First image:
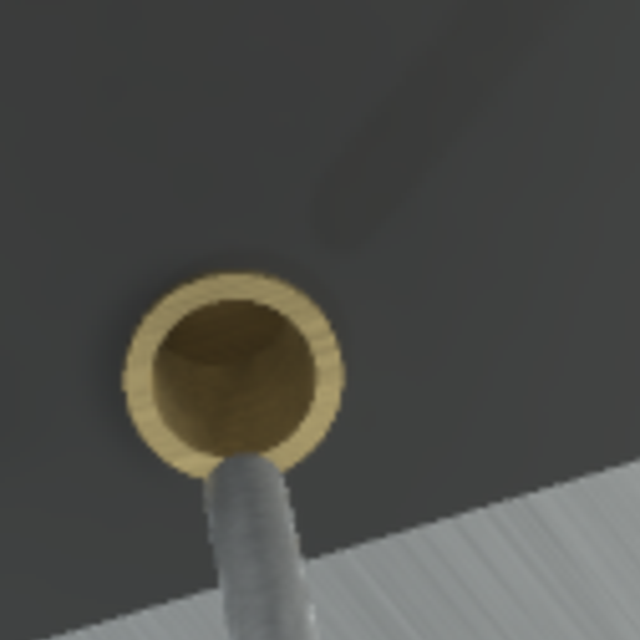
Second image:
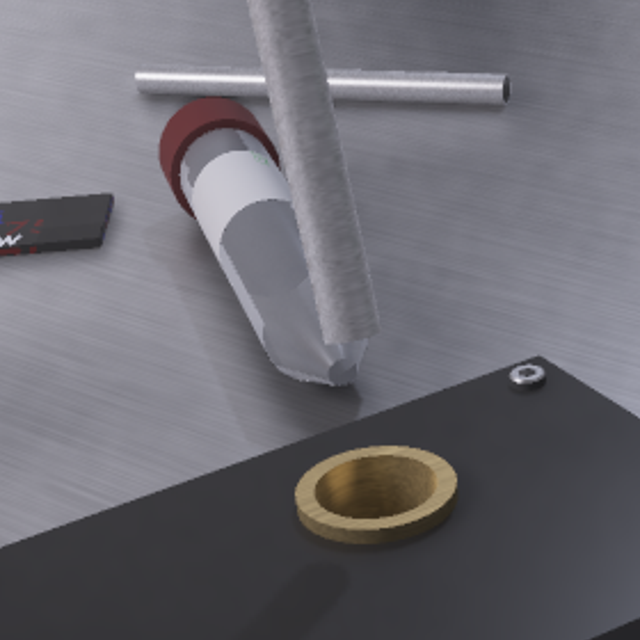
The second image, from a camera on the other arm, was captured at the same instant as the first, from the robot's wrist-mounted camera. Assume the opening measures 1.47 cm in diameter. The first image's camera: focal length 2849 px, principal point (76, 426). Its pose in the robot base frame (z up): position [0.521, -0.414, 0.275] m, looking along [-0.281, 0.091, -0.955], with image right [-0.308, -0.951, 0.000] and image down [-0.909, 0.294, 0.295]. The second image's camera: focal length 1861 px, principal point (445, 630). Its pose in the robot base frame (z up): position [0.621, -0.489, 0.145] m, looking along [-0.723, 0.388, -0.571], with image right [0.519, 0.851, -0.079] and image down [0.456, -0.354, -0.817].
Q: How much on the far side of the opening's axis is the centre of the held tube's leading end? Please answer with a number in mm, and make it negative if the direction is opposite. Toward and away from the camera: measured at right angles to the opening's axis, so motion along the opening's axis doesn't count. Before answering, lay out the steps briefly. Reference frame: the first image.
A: The first image: tip at (244, 488), opening at (233, 379)
The second image: tip at (353, 335), opening at (375, 486)
Let g be the gap along the axis, d the offset away from the first image's camera, and s the offset to the right in the first image
s ≈ -0.8 mm
In the first image it looks 8.9 mm out along the axis: 0.28 g + 0.96 d + 0.01 s = 8.9
In the second image it looks 17.3 mm out along the axis: 0.86 g + 0.48 d - 0.17 s = 17.3
Solving: g = 17.7 mm, d = 4.1 mm
Answer: 4.1

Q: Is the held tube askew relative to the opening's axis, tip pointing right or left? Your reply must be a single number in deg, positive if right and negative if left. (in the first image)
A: -1

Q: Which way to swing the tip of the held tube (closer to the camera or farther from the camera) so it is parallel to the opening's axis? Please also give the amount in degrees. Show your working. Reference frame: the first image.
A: If it were straight, the held tube would be seen about 19° from end-on
It's seen about 35° from end-on
Its back end leans 35 - 19 = 16° farther from the camera, so its tip points closer to the camera
Answer: 16° farther

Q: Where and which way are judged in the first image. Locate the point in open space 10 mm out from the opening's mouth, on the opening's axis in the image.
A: (240, 412)

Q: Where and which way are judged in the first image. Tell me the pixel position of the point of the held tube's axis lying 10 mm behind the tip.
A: (258, 558)

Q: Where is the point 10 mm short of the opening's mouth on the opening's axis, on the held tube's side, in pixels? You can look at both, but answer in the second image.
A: (367, 411)

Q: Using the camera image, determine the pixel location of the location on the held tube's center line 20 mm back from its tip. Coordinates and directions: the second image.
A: (314, 160)

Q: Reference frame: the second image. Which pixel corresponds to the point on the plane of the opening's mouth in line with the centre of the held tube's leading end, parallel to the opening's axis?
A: (369, 469)

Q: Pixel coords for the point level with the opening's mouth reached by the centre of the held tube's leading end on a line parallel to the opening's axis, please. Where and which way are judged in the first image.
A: (232, 425)

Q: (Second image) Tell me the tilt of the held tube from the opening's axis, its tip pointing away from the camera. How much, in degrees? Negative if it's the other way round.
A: -15
